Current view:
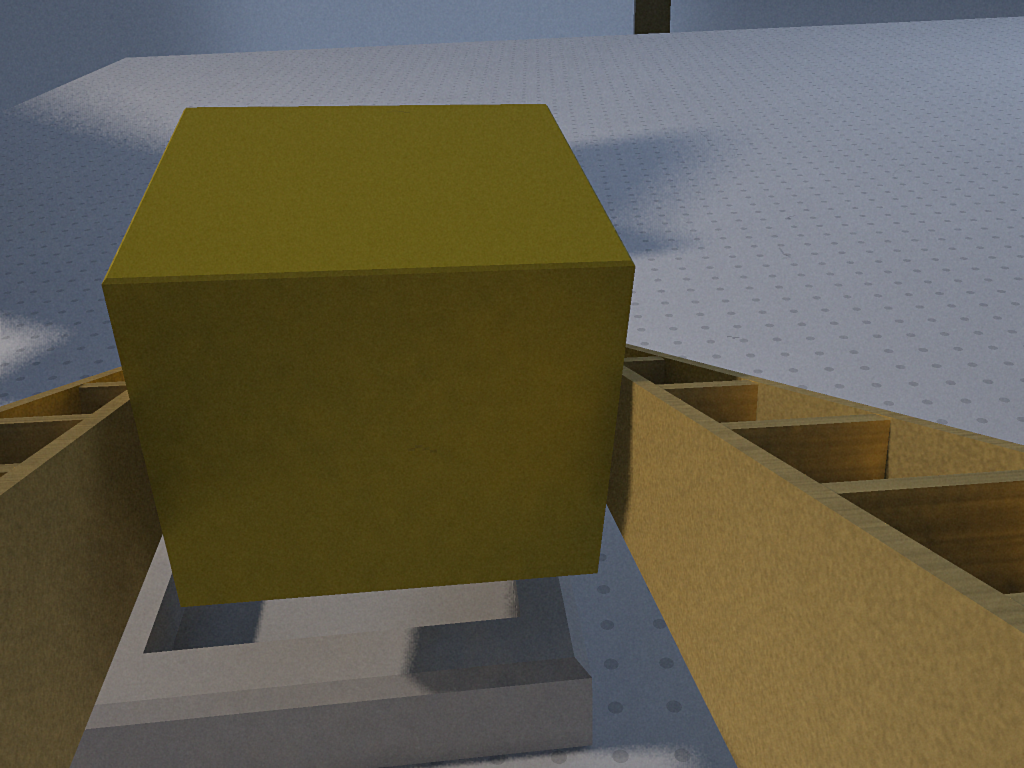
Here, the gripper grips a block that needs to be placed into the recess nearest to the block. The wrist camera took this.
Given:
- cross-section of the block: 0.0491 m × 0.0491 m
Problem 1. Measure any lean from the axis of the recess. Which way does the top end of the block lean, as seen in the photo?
Right
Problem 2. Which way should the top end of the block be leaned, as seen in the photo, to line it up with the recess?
Left
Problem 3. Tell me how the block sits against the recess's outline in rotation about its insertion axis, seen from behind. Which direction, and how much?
Counterclockwise, 3.0 degrees
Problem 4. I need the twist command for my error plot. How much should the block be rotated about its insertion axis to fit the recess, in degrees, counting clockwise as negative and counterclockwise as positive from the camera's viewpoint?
-3.0°
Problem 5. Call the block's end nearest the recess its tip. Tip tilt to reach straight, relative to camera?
6.5° toward the camera.
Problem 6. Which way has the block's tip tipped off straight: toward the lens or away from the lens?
Away from the lens, by 6.5°.
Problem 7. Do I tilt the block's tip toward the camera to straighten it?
Yes.
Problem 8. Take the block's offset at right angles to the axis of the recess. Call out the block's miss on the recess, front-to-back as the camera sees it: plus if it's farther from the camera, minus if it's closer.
-9.1 mm
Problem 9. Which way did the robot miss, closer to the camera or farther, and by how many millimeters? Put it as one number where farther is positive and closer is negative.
-9.1 mm
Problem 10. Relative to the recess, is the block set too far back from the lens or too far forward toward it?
Too far forward toward the lens, 9.1 mm.
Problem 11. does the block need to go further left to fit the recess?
yes
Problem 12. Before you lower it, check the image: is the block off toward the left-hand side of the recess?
No
